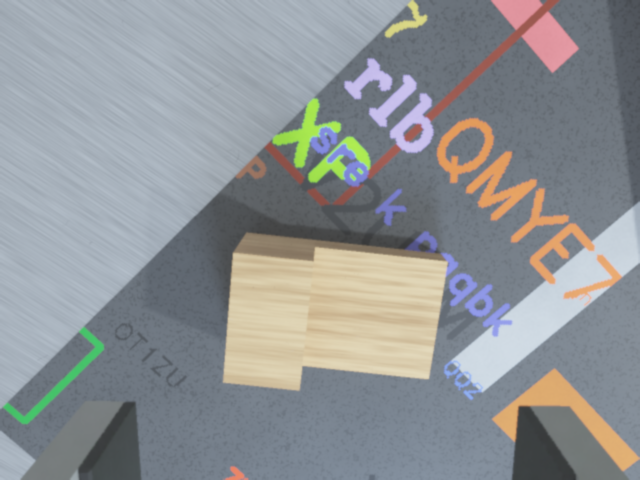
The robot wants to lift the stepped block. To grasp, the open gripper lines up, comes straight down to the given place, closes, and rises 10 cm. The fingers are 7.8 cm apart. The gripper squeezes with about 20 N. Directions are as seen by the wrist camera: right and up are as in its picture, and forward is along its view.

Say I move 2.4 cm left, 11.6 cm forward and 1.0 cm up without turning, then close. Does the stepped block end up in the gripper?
Yes.

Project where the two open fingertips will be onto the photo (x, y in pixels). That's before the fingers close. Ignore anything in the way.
(170, 319) and (360, 321)

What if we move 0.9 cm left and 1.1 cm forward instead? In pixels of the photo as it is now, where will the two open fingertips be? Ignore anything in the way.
(115, 427) and (457, 430)
